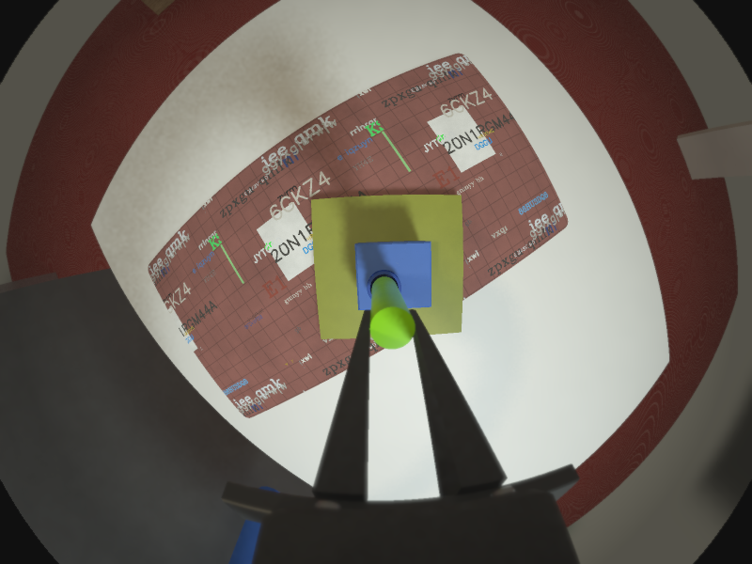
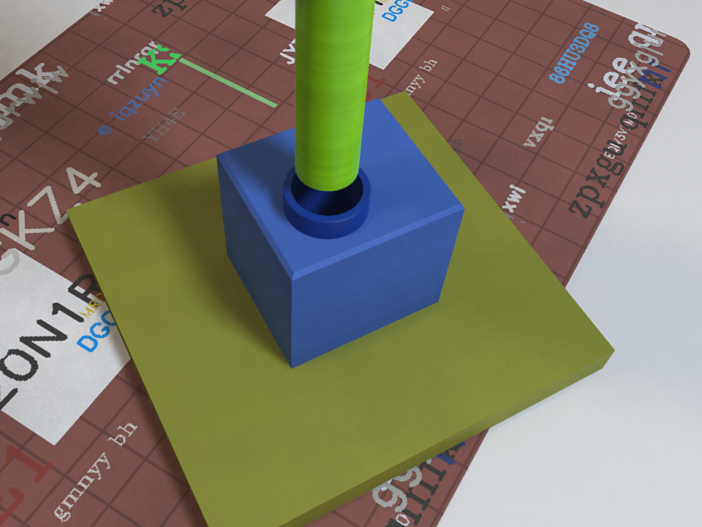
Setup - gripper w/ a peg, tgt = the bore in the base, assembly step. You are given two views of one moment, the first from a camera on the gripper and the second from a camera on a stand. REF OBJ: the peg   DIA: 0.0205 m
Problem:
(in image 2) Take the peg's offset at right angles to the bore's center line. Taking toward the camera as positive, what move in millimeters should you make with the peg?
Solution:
1 mm
